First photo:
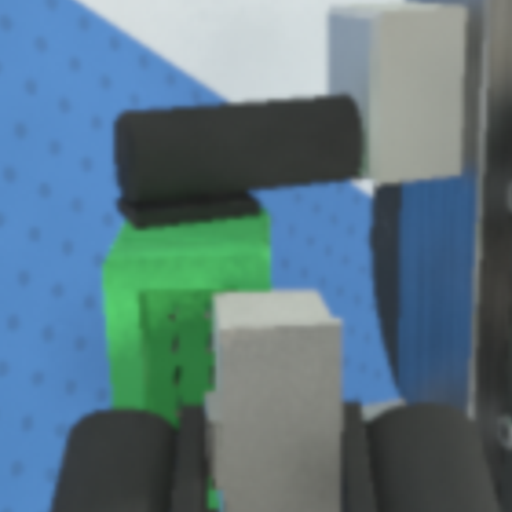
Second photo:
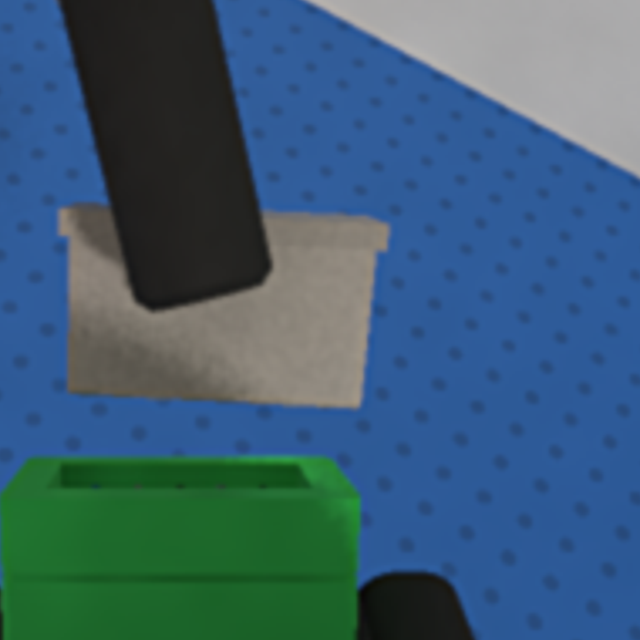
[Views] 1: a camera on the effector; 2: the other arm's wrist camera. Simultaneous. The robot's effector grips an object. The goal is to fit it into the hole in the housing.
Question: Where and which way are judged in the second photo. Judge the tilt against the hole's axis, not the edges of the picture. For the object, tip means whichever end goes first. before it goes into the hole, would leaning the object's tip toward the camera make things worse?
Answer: no

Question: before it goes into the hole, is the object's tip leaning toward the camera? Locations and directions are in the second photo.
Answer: no

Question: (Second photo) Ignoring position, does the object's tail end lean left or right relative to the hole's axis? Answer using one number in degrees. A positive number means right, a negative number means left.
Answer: 3

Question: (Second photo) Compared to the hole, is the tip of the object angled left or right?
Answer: Left.

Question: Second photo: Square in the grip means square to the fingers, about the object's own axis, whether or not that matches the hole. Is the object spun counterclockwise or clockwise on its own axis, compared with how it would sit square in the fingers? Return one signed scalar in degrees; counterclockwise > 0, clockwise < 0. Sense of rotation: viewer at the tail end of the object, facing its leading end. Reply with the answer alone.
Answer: 0

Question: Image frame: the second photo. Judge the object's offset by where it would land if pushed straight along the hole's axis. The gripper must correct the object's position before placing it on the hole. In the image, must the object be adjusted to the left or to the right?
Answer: To the left

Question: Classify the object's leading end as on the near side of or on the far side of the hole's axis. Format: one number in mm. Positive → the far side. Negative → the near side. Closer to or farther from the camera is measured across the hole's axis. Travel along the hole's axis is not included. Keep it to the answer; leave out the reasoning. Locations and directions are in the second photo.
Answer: -8.7

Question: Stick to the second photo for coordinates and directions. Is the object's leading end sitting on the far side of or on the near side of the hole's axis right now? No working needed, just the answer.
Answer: Near side
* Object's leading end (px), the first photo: (265, 397)
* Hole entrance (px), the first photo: (192, 387)
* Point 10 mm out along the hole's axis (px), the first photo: (186, 423)
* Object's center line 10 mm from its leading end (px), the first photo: (276, 433)
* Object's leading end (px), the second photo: (212, 387)
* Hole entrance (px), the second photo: (179, 475)
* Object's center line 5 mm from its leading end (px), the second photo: (216, 330)
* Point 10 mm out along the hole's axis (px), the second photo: (179, 374)
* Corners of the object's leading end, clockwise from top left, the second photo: (82, 367), (341, 380), (360, 409), (67, 395)
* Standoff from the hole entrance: 9.8 mm
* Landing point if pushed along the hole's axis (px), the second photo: (212, 496)
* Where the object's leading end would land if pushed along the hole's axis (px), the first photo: (265, 363)

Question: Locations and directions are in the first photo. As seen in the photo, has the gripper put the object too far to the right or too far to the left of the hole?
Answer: It has put it too far to the right.

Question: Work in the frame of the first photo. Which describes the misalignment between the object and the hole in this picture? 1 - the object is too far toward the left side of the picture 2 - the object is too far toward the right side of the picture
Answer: 2

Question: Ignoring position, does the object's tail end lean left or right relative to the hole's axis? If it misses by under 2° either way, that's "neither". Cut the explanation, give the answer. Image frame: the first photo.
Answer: Right

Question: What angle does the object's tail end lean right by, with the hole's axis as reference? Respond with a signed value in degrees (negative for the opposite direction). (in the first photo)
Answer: 6
